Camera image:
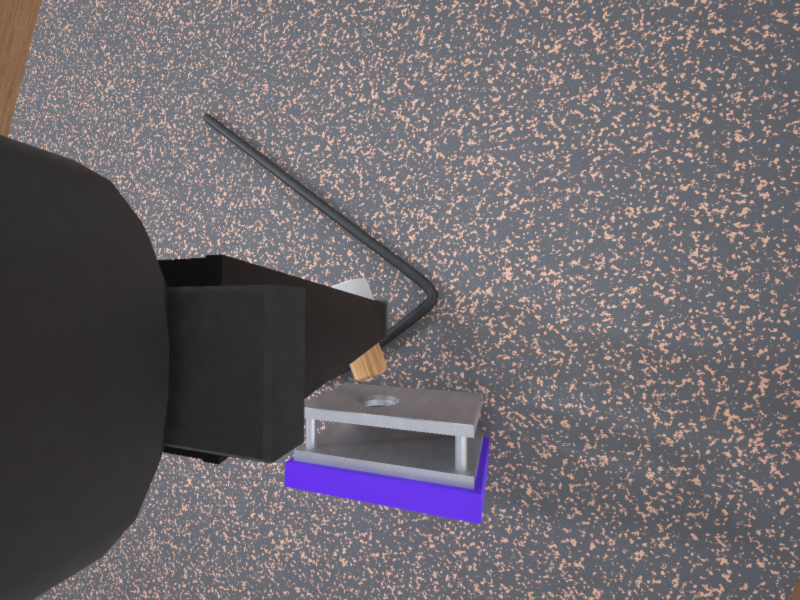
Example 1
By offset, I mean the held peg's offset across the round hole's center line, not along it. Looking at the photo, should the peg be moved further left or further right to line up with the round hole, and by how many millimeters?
Further right, 3 mm
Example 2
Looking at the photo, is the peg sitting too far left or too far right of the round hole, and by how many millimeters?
Too far left, 3 mm
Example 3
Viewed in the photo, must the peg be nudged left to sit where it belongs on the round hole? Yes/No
No
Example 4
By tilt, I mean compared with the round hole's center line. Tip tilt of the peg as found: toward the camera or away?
As found, the tip is tilted 2.6° toward the camera.
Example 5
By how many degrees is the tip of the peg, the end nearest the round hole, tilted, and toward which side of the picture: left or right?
20.4° to the right
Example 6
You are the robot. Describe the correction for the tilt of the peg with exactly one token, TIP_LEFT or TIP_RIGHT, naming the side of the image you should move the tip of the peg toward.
TIP_LEFT
